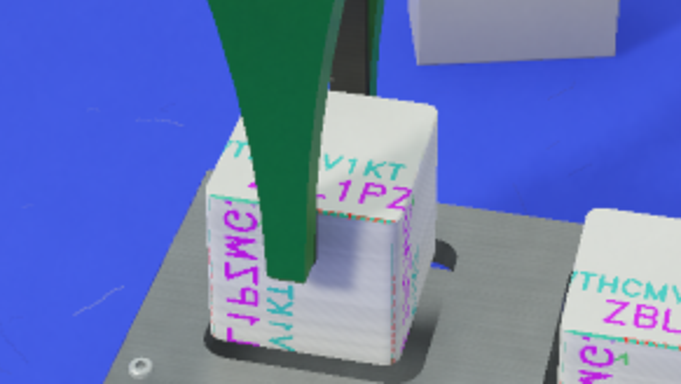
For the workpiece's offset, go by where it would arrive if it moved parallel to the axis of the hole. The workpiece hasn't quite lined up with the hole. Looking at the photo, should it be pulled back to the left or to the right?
It should be pulled back to the right.

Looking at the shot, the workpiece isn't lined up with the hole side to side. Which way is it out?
Left
